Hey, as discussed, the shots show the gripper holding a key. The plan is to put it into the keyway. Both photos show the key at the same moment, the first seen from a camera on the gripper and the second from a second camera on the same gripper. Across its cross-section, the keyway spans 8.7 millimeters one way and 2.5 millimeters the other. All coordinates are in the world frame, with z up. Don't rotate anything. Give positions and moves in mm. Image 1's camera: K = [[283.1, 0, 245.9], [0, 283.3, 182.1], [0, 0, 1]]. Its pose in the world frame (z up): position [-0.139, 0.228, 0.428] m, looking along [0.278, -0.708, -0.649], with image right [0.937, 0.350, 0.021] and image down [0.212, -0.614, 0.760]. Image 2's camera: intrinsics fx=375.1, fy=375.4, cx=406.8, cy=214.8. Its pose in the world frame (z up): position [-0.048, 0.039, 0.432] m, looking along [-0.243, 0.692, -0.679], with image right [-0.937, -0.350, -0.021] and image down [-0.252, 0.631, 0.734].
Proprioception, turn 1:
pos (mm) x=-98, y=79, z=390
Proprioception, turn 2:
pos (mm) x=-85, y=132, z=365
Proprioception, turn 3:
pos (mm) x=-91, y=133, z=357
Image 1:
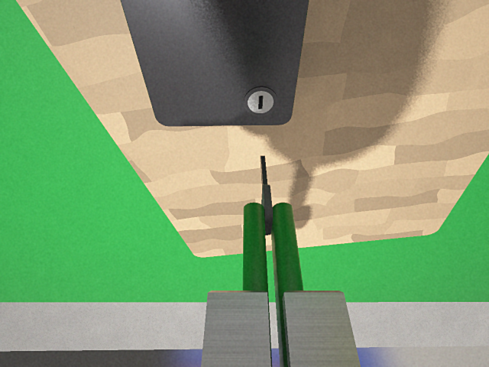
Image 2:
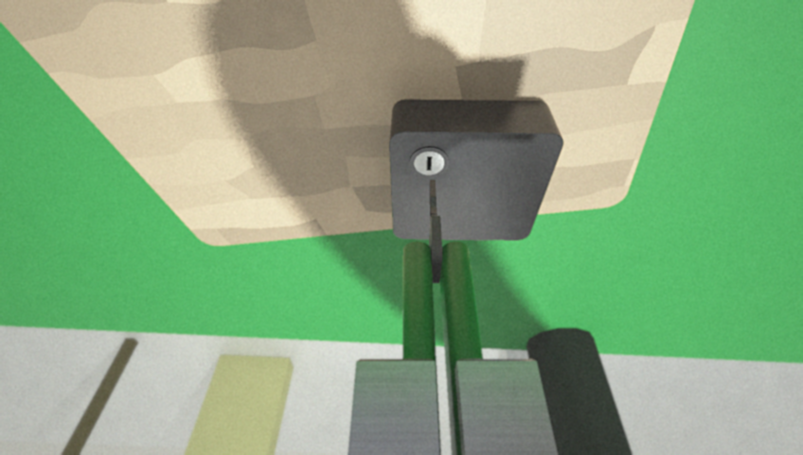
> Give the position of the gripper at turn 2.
x=-85, y=132, z=365
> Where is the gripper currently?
x=-91, y=133, z=357
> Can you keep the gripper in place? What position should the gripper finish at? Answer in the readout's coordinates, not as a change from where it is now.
x=-91, y=133, z=357
